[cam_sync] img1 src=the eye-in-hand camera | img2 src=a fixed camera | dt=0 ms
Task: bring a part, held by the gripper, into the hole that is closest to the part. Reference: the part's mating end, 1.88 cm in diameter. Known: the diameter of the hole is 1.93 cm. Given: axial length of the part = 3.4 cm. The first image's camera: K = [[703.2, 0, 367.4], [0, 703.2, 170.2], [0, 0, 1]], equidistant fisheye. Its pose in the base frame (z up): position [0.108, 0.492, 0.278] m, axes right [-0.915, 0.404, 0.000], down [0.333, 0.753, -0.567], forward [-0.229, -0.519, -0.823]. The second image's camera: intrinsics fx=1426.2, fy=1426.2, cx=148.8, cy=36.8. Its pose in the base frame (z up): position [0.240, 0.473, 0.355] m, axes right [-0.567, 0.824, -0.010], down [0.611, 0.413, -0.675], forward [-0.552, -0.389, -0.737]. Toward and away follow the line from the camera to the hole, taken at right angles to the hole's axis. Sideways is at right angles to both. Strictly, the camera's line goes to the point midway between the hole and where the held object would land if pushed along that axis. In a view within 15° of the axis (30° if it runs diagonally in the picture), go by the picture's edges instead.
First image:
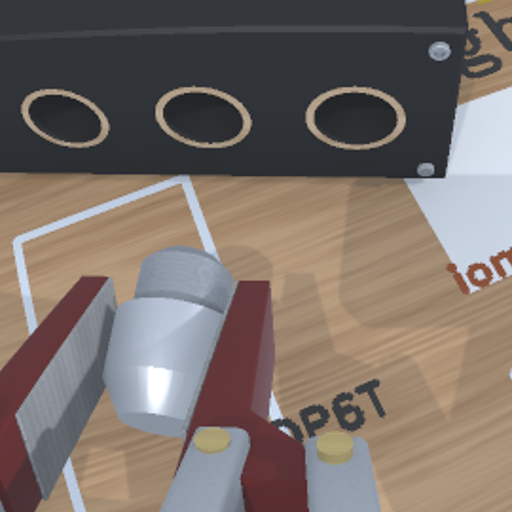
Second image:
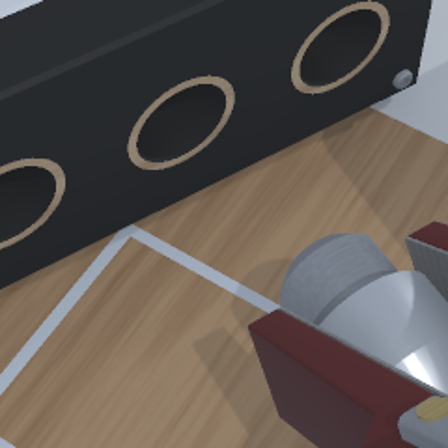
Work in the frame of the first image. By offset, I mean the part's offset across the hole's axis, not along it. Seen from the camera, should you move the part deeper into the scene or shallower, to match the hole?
Deeper
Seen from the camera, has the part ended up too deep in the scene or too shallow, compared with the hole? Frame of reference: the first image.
Too shallow
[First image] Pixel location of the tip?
(189, 262)
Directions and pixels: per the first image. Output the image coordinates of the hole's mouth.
(202, 118)
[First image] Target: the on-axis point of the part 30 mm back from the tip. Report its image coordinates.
(164, 404)
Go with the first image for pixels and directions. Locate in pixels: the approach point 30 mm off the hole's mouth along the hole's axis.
(182, 230)
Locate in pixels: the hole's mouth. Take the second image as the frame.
(181, 123)
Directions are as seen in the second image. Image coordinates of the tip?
(317, 262)
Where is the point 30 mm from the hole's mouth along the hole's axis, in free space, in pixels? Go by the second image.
(274, 240)
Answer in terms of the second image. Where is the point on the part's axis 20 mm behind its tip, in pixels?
(388, 352)
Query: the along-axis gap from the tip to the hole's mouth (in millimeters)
38.2 mm
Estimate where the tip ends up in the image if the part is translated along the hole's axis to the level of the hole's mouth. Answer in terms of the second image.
(196, 111)
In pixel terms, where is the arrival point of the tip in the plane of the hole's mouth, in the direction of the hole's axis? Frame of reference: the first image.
(214, 114)
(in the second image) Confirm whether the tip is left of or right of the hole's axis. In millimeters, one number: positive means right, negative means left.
+3.5
